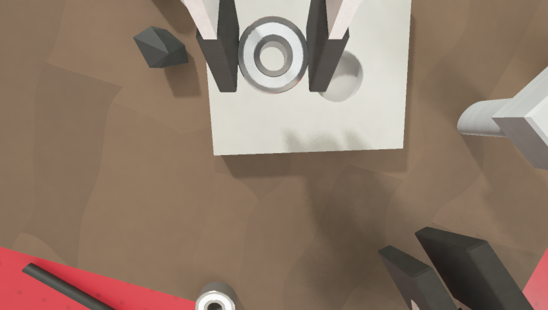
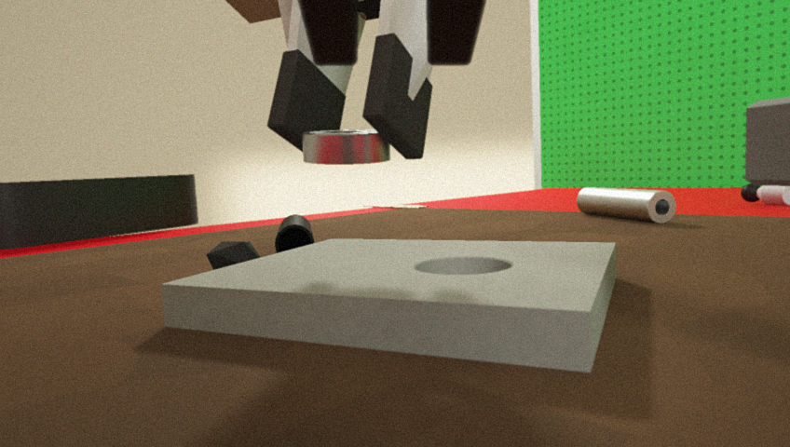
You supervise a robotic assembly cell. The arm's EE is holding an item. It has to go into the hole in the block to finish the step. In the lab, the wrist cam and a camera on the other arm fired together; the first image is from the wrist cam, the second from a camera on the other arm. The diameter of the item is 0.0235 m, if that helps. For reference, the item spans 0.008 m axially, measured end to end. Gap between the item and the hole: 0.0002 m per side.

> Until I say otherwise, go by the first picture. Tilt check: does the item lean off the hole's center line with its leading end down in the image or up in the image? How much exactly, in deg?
up, 5 degrees
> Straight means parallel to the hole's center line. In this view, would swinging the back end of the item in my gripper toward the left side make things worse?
No
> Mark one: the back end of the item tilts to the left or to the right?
right
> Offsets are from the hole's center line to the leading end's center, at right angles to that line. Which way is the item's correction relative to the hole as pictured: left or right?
Right
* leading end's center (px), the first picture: (271, 60)
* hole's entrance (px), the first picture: (338, 76)
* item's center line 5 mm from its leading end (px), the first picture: (272, 57)
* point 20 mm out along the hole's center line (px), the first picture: (353, 66)
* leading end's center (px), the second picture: (347, 160)
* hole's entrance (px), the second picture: (462, 264)
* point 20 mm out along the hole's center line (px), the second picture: (459, 184)
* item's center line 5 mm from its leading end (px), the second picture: (346, 141)
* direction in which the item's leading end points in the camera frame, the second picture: [0.01, 0.98, 0.21]
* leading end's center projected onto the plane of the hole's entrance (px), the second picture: (352, 260)
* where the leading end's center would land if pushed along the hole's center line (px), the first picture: (272, 76)
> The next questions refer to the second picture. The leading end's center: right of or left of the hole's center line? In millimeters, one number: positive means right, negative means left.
-28.5
